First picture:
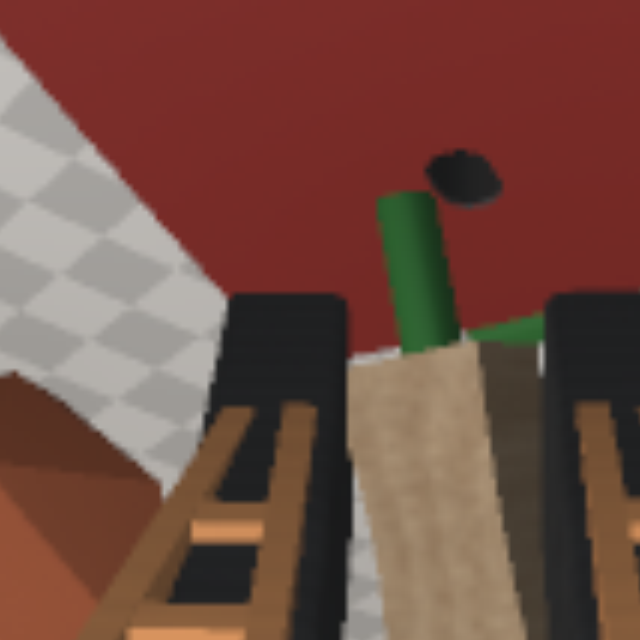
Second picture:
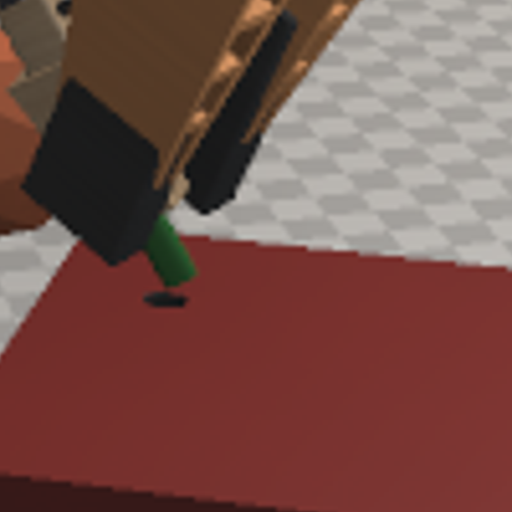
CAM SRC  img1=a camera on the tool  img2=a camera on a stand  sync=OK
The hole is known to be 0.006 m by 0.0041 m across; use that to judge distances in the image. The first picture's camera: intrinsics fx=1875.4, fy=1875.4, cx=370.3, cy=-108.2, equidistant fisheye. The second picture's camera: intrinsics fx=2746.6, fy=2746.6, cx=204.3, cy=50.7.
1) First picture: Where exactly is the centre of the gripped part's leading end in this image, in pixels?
[405, 197]
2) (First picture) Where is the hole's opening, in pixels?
[464, 179]
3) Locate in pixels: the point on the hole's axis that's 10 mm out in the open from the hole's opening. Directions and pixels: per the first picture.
[465, 301]
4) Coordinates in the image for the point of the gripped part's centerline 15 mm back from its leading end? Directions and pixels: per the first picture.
[445, 416]
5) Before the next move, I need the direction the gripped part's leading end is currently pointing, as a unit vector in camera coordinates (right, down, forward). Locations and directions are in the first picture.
[-0.17, -0.93, 0.33]
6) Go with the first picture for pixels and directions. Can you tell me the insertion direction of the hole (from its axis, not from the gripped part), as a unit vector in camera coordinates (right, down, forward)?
[0.02, -0.68, 0.73]
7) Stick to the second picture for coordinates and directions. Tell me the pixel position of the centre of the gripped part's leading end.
[181, 280]
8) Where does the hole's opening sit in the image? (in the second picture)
[165, 299]
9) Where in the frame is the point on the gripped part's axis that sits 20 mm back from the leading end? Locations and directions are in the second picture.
[112, 157]
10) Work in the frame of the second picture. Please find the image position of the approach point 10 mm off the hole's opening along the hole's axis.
[165, 233]
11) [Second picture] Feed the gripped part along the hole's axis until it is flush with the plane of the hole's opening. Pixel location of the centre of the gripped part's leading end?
[181, 289]
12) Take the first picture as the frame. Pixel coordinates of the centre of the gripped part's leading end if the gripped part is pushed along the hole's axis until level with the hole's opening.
[405, 181]
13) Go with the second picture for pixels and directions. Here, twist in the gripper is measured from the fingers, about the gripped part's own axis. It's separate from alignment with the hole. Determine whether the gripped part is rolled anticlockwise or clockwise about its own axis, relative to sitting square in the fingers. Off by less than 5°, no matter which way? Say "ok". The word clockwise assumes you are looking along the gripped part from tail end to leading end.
anticlockwise
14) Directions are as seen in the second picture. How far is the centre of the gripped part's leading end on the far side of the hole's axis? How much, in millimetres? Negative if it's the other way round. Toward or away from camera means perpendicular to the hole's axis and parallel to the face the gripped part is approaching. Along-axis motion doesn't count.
+3.2
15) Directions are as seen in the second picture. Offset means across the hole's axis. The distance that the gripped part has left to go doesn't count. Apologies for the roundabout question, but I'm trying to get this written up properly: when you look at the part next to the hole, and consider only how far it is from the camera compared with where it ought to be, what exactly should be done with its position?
Move it closer to the camera
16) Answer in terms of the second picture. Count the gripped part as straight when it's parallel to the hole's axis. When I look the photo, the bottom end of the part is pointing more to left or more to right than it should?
right
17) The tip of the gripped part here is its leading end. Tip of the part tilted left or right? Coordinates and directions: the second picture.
Right
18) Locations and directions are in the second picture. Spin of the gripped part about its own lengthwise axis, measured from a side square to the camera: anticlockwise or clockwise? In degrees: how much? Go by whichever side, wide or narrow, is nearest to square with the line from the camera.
Unclear from this view: somewhere between 69.0° clockwise and 7.0° clockwise. A closer look or another angle would help.
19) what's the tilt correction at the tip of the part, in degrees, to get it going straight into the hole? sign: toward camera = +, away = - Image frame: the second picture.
-9.0°
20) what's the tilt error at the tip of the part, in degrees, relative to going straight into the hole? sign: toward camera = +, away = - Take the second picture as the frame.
+9.0°
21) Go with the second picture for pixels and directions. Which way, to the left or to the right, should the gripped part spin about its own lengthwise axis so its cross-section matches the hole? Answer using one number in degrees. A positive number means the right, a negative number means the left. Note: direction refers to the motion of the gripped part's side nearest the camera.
+0.1
